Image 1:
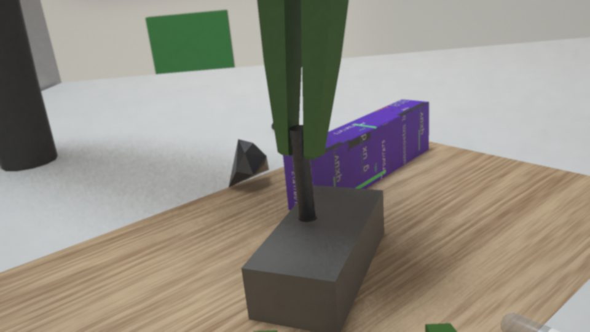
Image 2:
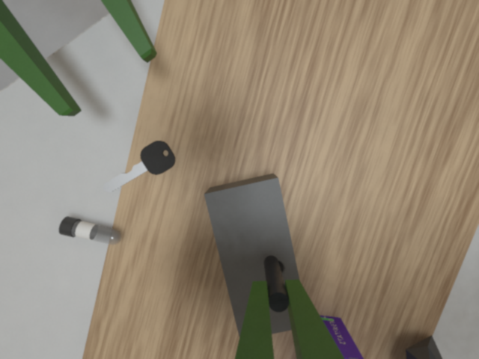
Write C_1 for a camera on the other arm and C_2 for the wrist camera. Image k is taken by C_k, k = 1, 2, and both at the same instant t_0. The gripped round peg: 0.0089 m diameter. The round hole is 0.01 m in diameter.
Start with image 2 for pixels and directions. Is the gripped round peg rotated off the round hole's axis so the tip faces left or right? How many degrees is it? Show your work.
Tip at [271, 262]
30 mm back along its center line: [275, 283]
If it were straight, that would be at [276, 286]
The difference has a component of 0.8 px left
At about 2.01 px/mm, that's 0.8 / 2.01 = 0.4 mm
Its rear end leans asin(0.4 / 30) = 1° that way, so its tip points right
Answer: Right, 1°
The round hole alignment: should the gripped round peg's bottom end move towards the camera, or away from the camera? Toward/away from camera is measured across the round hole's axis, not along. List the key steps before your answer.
Image 2: tip at [271, 262], round hole at [276, 268]
Image 1: tip at [307, 215], round hole at [307, 217]
Let g be the gap along the axis, d the offset away from image 2's camera, and s the offset to the right in image 2
s ≈ -2.0 mm
In image 2 it looks -4.0 mm out along the axis: 0.42 g + 0.91 d + 0.01 s = -4.0
In image 1 it looks 0.9 mm out along the axis: 0.89 g + 0.42 d + 0.16 s = 0.9
Solving: g = 4.4 mm, d = -6.4 mm
Answer: Away
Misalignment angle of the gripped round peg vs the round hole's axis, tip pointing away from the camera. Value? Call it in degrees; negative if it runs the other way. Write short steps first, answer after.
Tip at [271, 262]
30 mm back along its center line: [275, 283]
If it were straight, that would be at [276, 286]
The difference has a component of 3.9 px towards the camera
At about 1.9 px/mm, that's 3.9 / 1.9 = 2.1 mm
Its rear end leans asin(2.1 / 30) = 4° that way, so its tip points away from the camera
Answer: 4
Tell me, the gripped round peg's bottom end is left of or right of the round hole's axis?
Left
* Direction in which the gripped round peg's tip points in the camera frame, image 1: [0.10, 0.90, 0.41]
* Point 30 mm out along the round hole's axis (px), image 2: [282, 293]
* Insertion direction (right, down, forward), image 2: [0.00, -0.14, 0.99]
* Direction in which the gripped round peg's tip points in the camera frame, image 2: [0.03, -0.08, 1.00]
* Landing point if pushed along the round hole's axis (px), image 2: [270, 259]
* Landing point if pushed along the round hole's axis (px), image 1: [307, 222]
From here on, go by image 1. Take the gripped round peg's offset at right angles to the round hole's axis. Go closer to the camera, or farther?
Farther.
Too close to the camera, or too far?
Too close.
